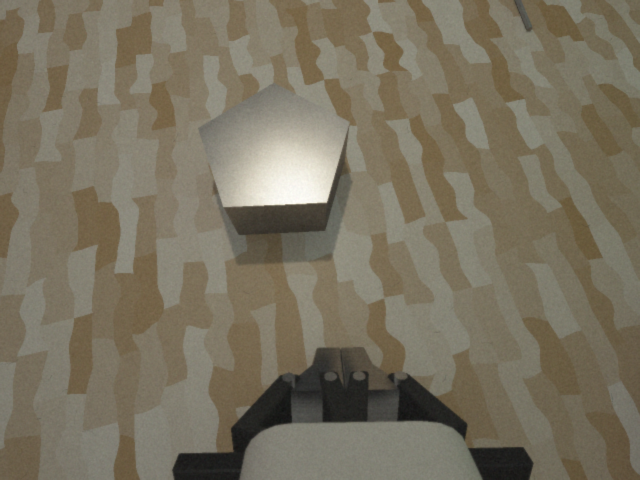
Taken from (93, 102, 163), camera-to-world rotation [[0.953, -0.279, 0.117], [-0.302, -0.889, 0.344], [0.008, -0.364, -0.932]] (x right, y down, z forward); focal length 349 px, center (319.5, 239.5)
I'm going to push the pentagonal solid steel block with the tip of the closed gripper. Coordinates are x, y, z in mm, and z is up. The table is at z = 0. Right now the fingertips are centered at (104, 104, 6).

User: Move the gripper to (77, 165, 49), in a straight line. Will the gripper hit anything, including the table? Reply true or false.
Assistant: false

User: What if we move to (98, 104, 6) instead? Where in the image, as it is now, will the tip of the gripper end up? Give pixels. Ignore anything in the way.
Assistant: (326, 368)

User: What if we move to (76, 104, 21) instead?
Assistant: (272, 386)

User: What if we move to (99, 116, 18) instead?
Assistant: (321, 337)

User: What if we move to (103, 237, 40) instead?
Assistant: (251, 72)
